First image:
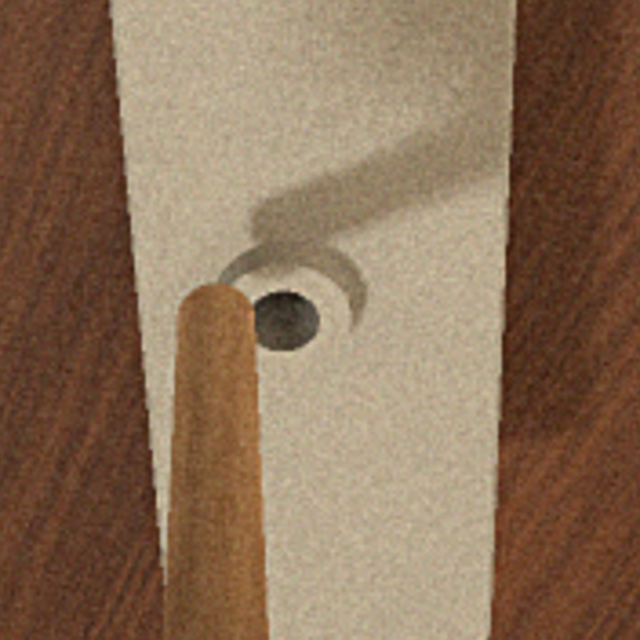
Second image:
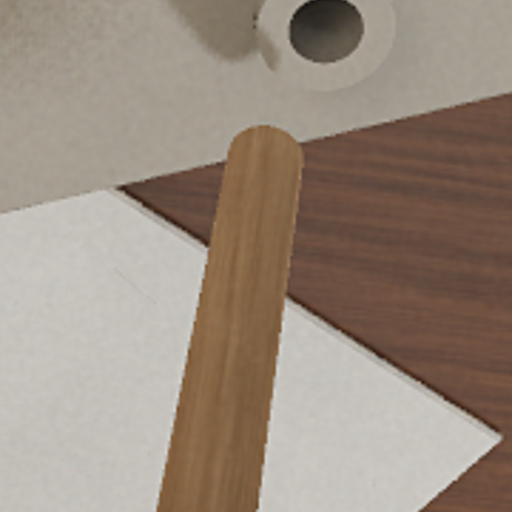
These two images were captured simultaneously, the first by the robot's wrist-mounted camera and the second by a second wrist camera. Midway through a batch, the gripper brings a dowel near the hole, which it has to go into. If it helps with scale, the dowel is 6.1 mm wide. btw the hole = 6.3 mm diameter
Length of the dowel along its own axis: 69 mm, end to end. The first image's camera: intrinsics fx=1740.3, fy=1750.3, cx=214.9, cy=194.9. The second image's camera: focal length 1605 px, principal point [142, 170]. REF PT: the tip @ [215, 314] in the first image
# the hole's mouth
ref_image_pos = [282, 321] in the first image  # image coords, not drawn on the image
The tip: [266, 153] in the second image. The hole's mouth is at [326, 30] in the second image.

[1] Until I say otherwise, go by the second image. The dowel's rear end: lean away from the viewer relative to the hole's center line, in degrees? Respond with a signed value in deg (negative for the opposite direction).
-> 0.3
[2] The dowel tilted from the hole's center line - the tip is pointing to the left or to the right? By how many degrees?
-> Right, 8.9°
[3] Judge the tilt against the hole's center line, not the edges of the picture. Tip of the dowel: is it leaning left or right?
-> Right.
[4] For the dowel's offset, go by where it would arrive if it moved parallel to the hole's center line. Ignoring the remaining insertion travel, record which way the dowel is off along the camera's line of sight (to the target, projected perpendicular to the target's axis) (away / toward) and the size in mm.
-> Away, 5.9 mm
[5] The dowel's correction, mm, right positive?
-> 6.5 mm
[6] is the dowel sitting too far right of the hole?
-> no
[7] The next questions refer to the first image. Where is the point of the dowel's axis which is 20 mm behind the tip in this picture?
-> [215, 447]
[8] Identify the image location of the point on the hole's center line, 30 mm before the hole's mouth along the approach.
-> [296, 573]
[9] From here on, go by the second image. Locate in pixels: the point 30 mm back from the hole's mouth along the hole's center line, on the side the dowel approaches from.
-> [368, 230]
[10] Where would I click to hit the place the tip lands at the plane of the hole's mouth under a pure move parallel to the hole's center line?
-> [259, 103]
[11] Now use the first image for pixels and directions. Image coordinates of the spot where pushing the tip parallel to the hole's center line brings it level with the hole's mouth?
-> [215, 255]
